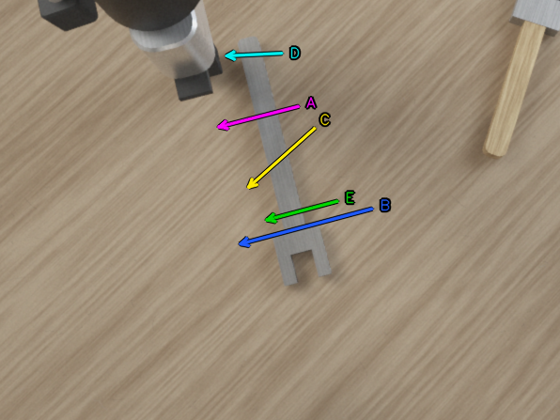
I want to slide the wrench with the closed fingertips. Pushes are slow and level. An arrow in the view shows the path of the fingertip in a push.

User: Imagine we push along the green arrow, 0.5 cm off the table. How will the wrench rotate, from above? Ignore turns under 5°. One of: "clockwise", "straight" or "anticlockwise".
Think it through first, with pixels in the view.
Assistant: The push goes from (337, 201) to (267, 219).
In the view, it goes mostly left.
The center of mass is at (280, 167).
The push's line passes below the center of mass.
Pushing left, below the center of mass, turns it clockwise.
Answer: clockwise
